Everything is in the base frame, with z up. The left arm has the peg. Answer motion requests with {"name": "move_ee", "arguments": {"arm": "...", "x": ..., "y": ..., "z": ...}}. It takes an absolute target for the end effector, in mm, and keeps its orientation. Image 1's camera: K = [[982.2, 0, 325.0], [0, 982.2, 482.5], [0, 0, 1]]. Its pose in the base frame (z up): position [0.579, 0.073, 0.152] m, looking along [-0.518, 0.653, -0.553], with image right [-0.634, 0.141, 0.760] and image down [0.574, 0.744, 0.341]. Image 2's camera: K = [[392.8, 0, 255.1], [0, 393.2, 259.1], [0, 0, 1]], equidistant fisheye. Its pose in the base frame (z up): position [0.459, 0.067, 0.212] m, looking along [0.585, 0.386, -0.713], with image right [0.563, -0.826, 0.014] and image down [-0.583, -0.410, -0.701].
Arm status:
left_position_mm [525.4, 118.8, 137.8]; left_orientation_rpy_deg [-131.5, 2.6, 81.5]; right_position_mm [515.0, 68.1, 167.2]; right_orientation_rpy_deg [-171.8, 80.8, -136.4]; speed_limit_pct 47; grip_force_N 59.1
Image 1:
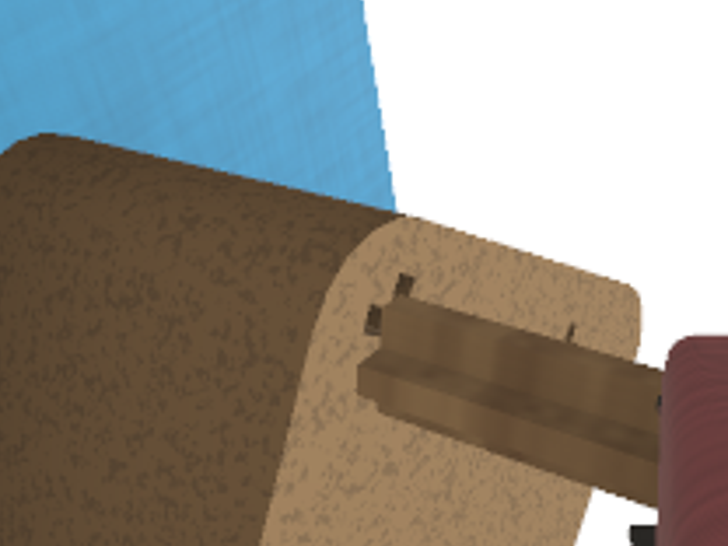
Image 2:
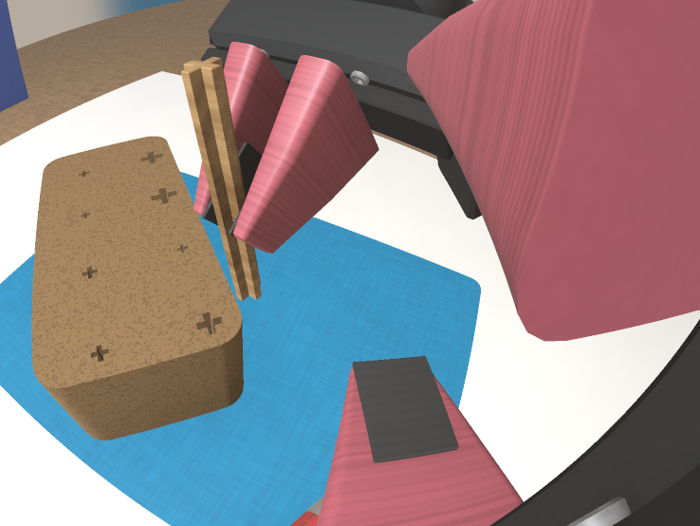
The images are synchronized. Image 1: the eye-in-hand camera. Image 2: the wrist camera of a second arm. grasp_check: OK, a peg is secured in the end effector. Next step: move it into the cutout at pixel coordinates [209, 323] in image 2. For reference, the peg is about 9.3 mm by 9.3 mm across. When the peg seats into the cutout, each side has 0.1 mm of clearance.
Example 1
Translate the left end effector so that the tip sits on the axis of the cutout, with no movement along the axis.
{"name": "move_ee", "arguments": {"arm": "left", "x": 512.2, "y": 126.5, "z": 137.8}}
